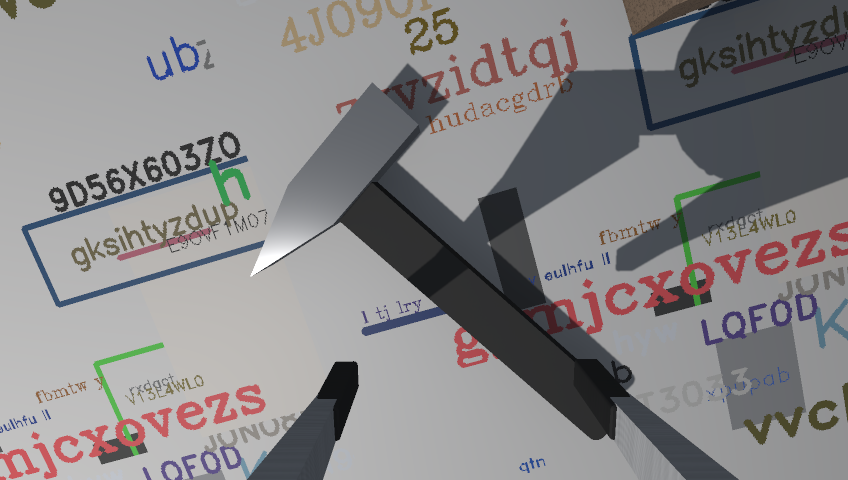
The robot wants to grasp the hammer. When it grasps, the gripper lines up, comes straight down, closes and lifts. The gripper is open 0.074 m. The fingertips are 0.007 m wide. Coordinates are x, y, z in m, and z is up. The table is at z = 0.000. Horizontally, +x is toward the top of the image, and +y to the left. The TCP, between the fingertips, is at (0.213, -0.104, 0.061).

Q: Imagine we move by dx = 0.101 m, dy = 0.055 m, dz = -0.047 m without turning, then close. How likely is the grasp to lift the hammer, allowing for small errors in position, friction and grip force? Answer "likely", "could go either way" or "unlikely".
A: unlikely

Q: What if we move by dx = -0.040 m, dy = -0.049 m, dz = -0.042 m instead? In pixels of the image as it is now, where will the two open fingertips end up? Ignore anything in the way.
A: (482, 411) and (643, 410)

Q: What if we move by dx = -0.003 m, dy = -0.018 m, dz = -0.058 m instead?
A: (417, 322) and (567, 320)

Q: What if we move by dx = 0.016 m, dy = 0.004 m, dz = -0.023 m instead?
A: (357, 308) and (544, 306)

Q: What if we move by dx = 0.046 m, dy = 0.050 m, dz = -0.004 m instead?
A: (212, 242) and (428, 239)
